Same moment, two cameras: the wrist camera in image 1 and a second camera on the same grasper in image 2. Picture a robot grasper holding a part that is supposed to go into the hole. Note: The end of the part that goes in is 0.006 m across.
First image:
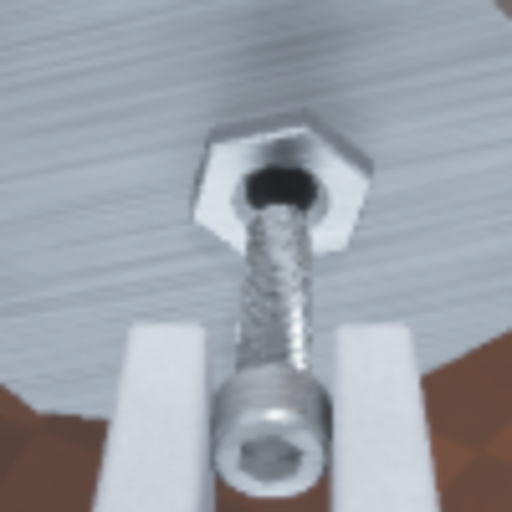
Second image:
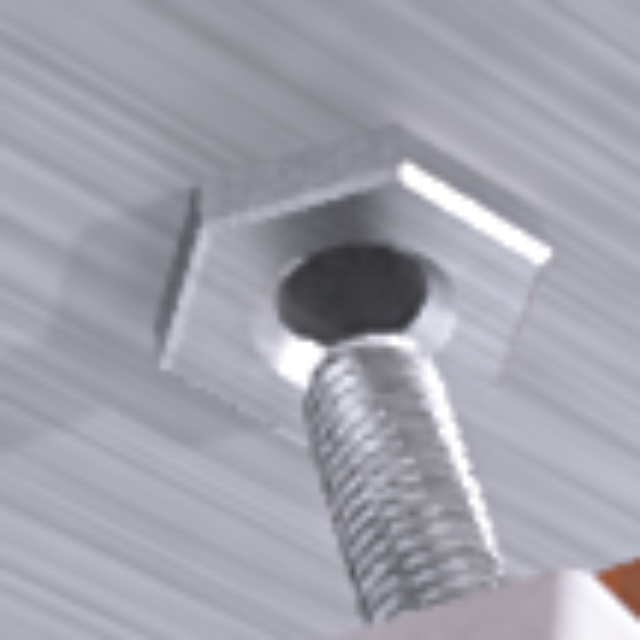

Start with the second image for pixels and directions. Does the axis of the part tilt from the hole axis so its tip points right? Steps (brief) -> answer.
Tip at (366, 383)
10 mm back along its center line: (419, 556)
If it were straight, that would be at (396, 569)
The difference has a component of 24.7 px right
At about 25.57 px/mm, that's 24.7 / 25.57 = 1.0 mm
Its back end leans asin(1.0 / 10) = 6° that way, so its tip points left
Answer: No

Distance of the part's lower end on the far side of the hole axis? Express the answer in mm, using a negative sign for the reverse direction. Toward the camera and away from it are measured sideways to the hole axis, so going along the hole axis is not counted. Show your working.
The second image: tip at (366, 383), hole at (355, 316)
The first image: tip at (279, 230), hole at (280, 201)
Let g be the gap along the axis, d the offset away from the second image's camera, and s the offset to the right in the second image
s ≈ 0.0 mm
In the second image it looks 2.8 mm out along the axis: 0.73 g + 0.69 d = 2.8
In the first image it looks 0.0 mm across the axis (right is positive): 0.92 d + 0.38 s = 0.0
Solving: g = 3.8 mm, d = 0.0 mm
Answer: 0.0

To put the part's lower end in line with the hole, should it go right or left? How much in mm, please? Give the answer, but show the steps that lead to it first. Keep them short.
Tip at (366, 383), hole at (355, 316)
Gap along the axis ≈ 3.9 mm
Pushed straight in, it lands at (355, 316)
Its miss has a component of 0.2 px right
Scale that way ≈ 23.88 px/mm
Offset = 0.2 / 23.88 = 0.0 mm
Answer: 0.0 mm
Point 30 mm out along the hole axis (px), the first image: (272, 460)
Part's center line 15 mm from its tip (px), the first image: (274, 341)
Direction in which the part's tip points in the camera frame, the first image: [0.00, -0.48, 0.87]
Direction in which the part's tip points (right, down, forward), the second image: [-0.27, -0.60, 0.76]
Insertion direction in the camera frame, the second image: [-0.18, -0.65, 0.74]
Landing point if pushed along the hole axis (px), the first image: (280, 201)
